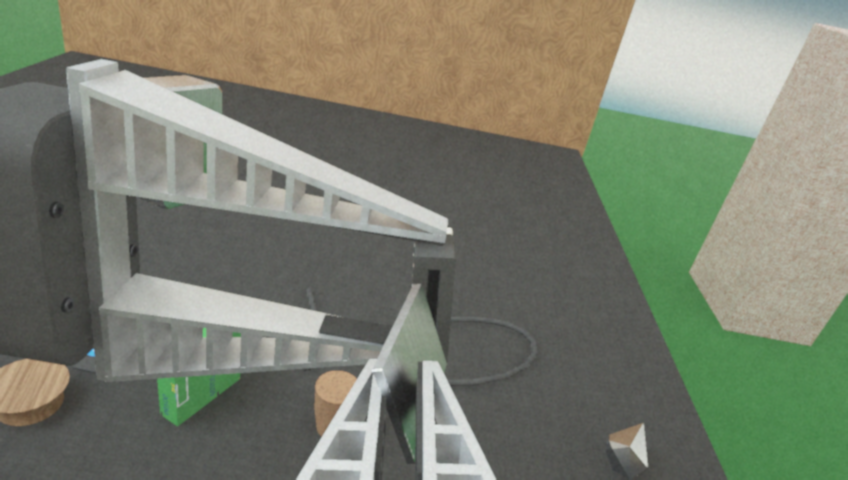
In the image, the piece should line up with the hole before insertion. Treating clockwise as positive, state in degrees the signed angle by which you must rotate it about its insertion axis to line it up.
+19°
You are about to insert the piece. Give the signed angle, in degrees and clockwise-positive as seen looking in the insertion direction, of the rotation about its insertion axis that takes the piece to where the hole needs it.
+19°
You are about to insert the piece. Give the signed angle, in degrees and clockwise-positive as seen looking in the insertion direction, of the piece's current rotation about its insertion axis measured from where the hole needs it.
-19°
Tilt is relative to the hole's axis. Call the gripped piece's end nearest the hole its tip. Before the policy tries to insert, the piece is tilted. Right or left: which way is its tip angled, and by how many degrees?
Right, 13 degrees
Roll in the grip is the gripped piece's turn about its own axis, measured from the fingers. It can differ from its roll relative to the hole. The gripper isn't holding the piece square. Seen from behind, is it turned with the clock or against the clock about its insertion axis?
It's turned against the clock.
